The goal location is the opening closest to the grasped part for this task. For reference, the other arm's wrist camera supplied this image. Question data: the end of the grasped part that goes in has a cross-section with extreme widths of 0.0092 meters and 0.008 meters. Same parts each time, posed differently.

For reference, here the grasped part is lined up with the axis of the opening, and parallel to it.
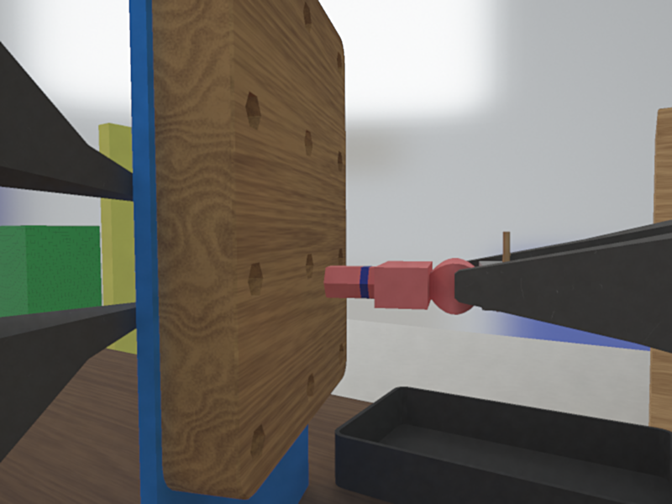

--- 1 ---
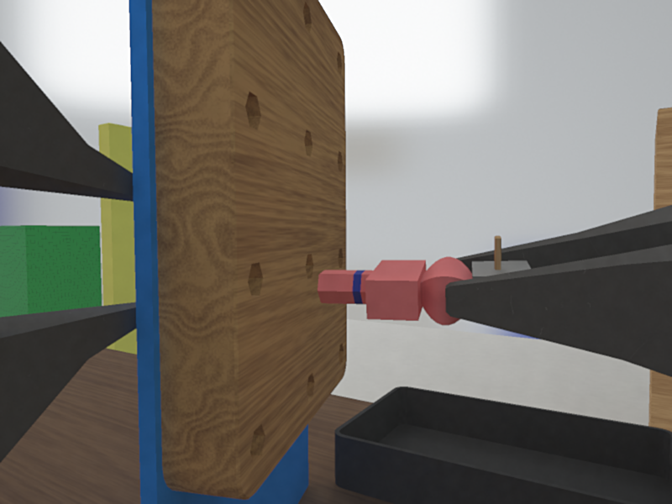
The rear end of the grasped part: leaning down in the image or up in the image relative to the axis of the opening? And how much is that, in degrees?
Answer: 0°
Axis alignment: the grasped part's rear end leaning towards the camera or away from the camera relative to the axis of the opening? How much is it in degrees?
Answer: towards, 1°
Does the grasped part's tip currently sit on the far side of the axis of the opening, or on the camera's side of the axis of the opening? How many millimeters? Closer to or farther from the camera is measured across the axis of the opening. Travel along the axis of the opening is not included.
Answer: far side, 1.4 mm
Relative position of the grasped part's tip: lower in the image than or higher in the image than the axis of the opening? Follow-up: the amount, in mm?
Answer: lower, 1.4 mm
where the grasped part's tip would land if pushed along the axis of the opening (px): x=257, y=285

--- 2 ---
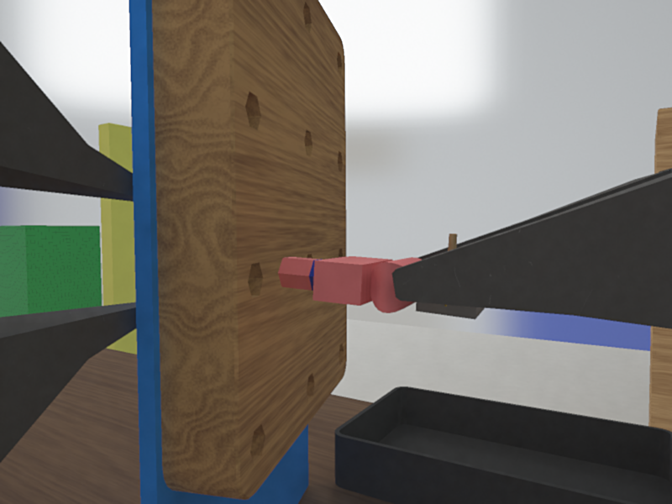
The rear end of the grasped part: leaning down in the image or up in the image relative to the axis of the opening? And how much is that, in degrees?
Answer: down, 4°
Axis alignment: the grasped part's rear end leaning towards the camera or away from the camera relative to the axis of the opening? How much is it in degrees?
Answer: towards, 9°
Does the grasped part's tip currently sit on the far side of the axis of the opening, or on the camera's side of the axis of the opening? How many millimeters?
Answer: far side, 2.2 mm
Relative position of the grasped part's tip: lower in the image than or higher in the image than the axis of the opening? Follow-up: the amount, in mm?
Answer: higher, 2.4 mm
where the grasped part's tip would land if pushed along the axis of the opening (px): x=259, y=271

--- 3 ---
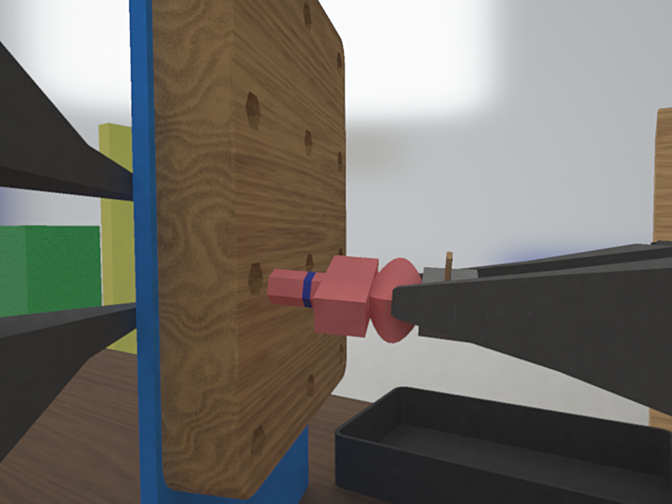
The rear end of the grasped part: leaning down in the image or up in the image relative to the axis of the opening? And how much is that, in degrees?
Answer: down, 4°
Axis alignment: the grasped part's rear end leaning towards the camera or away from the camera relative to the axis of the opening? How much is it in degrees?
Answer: away, 3°
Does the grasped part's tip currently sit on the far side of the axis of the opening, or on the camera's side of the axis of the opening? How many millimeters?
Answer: camera's side, 3.5 mm
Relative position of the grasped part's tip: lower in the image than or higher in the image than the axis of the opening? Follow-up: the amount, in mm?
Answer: lower, 1.6 mm
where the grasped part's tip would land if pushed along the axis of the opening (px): x=250, y=285

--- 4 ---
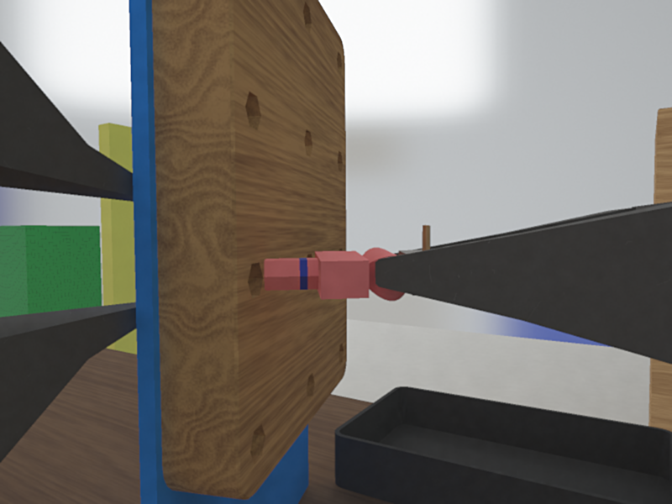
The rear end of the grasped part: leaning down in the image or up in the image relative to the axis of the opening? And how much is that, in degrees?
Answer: up, 2°
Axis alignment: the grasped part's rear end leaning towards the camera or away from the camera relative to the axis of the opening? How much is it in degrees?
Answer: away, 20°
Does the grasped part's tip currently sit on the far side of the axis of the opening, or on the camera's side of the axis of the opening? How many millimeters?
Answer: camera's side, 1.1 mm
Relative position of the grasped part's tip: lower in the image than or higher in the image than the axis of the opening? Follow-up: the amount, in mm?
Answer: higher, 1.6 mm
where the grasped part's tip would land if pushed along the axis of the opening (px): x=254, y=274

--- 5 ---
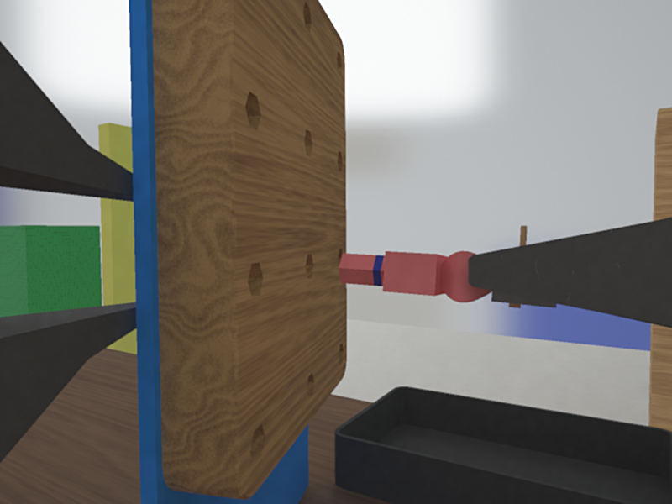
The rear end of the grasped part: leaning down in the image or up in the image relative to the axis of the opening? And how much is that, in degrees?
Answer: down, 3°
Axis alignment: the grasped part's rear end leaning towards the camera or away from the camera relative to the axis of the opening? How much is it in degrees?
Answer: towards, 7°
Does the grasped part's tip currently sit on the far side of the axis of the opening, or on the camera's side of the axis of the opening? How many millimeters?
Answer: far side, 3.5 mm
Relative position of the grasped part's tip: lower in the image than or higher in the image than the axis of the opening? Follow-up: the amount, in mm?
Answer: higher, 3.6 mm
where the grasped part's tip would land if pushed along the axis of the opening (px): x=261, y=267

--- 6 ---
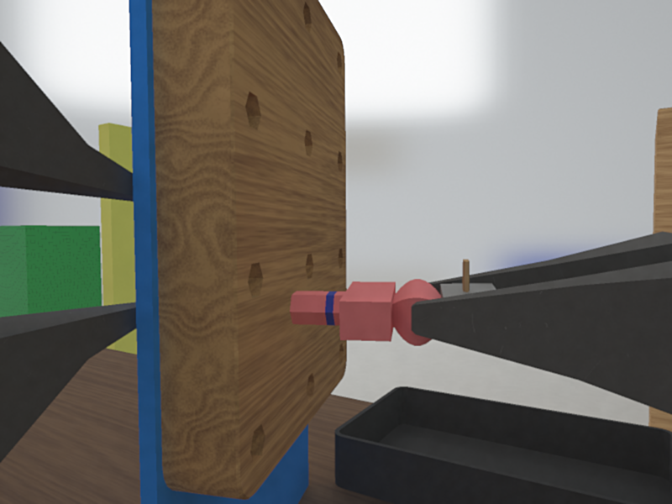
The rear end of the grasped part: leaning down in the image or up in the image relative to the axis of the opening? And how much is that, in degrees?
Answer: up, 1°
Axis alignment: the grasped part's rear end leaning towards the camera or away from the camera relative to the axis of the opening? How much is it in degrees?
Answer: away, 4°
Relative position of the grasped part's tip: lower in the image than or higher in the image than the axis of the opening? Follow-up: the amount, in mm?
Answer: lower, 7.1 mm
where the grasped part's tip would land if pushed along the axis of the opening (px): x=255, y=306

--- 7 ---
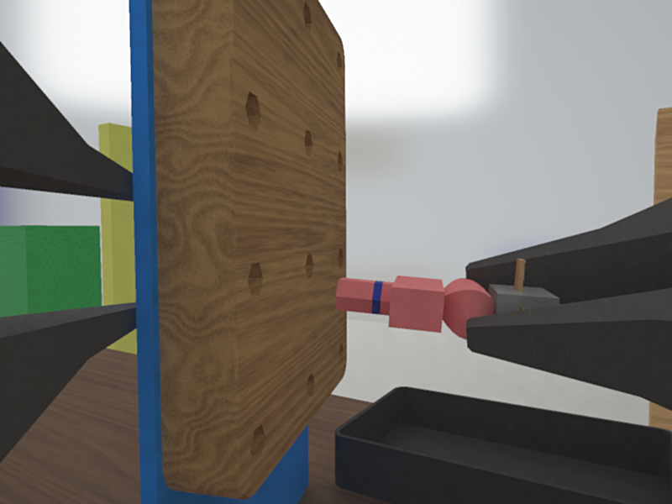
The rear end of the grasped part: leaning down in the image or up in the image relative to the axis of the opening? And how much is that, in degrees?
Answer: down, 4°
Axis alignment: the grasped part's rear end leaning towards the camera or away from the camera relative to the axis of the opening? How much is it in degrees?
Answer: away, 4°
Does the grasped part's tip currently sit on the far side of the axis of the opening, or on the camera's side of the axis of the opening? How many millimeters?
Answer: far side, 0.5 mm
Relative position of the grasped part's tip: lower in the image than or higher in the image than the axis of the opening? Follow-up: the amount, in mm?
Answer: lower, 3.1 mm
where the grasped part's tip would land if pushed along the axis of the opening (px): x=256, y=291
